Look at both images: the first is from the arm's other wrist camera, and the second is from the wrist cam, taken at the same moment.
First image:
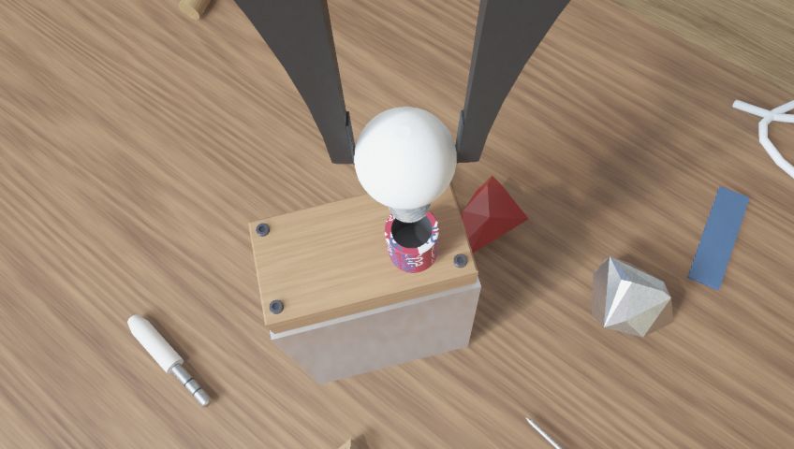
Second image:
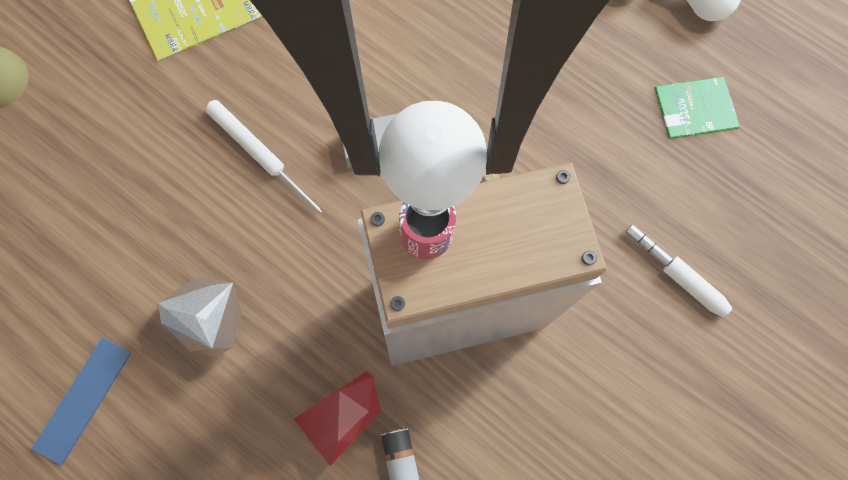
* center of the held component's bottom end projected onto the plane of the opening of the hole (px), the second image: (427, 217)
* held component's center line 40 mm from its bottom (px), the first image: (404, 142)
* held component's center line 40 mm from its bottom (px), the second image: (433, 142)

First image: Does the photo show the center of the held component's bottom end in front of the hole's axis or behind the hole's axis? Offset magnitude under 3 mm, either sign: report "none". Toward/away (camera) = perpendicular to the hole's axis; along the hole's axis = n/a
none
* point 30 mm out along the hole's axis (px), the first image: (408, 193)
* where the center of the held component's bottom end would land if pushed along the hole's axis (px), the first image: (411, 228)
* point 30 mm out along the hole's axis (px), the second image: (430, 185)
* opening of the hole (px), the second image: (427, 216)
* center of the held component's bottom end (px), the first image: (409, 203)
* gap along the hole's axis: 21.3 mm
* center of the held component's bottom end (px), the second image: (429, 195)
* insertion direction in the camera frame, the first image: [0.06, 0.38, 0.92]
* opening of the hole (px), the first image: (411, 229)
